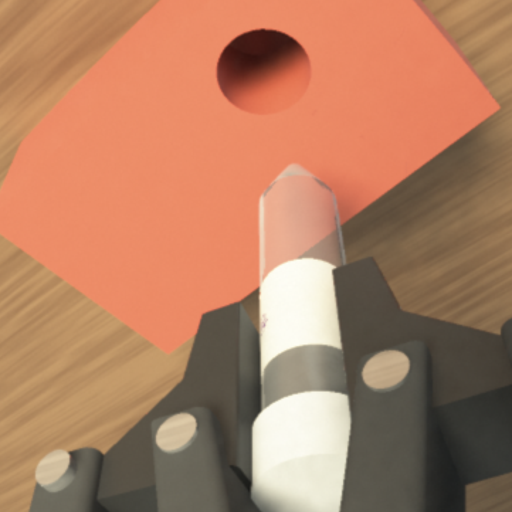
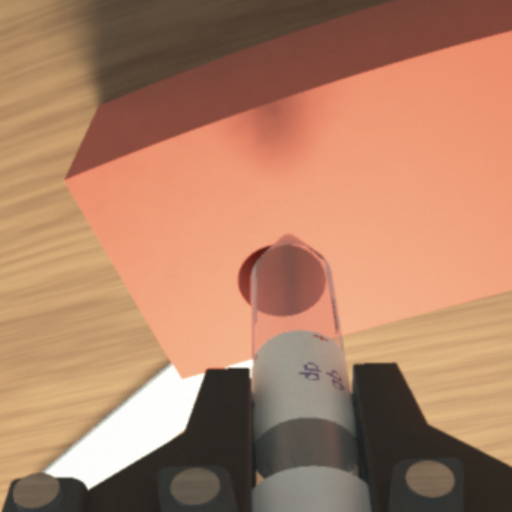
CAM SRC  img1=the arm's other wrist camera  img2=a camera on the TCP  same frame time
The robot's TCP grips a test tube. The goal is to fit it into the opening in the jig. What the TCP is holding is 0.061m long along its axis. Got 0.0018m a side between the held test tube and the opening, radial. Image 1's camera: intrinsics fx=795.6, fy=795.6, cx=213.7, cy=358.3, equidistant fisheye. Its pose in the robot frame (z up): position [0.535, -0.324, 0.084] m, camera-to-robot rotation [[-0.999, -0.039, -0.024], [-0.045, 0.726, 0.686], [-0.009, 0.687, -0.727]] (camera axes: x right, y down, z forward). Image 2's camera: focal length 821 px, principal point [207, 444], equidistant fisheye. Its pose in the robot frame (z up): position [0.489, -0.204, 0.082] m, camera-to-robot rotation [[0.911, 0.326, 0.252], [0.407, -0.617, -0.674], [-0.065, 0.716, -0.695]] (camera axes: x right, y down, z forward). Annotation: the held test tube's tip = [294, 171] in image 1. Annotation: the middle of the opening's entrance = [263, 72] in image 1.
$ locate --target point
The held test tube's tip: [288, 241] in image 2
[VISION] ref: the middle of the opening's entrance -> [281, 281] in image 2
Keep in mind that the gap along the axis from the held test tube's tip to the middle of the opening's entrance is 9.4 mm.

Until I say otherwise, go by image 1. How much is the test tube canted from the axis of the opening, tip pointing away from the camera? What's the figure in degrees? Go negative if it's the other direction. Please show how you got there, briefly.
Tip at [294, 171]
50 mm back along its center line: [314, 412]
If it were straight, that would be at [326, 403]
The difference has a component of 7.2 px farther from the camera
At about 6.2 px/mm, that's 7.2 / 6.2 = 1.2 mm
Its back end leans asin(1.2 / 50) = 1° that way, so its tip points closer to the camera
Answer: -1

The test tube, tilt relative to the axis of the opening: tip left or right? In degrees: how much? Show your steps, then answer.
Tip at [294, 171]
50 mm back along its center line: [314, 412]
If it were straight, that would be at [326, 403]
The difference has a component of 12.6 px left
At about 9.13 px/mm, that's 12.6 / 9.13 = 1.4 mm
Its back end leans asin(1.4 / 50) = 2° that way, so its tip points right
Answer: Right, 2°

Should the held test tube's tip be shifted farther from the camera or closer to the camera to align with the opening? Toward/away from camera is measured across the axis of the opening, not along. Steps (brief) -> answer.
Image 1: tip at [294, 171], opening at [263, 72]
Image 2: tip at [288, 241], opening at [281, 281]
Let g be the gap along the axis, d the offset away from image 1's camera, and s the offset to the right in image 1
s ≈ 2.7 mm
In image 1 it looks 16.0 mm out along the axis: 0.39 g + 0.92 d - 0.02 s = 16.0
In image 2 it looks -6.0 mm out along the axis: 0.56 g - 0.79 d - 0.23 s = -6.0
Solving: g = 9.4 mm, d = 13.5 mm
Answer: Closer

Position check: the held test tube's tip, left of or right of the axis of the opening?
Right
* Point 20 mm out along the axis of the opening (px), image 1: [270, 128]
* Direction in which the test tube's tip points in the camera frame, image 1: [0.03, -0.71, 0.71]
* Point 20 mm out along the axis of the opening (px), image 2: [282, 355]
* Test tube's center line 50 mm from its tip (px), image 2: [308, 489]
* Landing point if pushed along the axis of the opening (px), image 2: [287, 211]
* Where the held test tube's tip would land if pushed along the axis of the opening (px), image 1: [290, 143]
